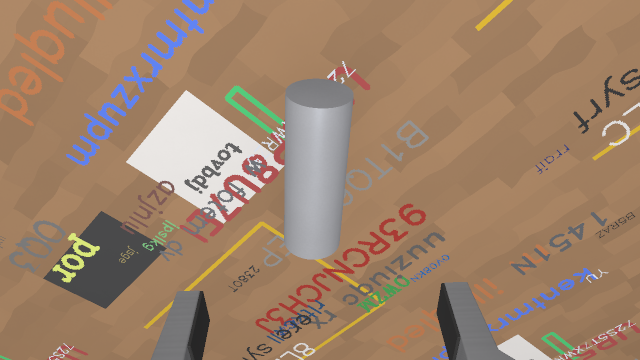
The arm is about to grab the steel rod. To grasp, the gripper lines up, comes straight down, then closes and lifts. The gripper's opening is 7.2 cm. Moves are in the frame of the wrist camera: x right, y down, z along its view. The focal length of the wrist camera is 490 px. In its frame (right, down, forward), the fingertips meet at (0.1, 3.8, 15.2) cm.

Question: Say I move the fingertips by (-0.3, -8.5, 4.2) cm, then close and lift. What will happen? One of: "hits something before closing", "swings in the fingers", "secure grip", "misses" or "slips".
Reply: misses

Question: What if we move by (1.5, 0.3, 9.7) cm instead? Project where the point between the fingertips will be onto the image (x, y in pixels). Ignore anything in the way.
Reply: (351, 259)

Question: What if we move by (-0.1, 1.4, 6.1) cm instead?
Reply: (320, 299)

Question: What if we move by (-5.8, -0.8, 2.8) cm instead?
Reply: (164, 262)

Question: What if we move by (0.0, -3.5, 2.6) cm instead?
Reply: (322, 186)
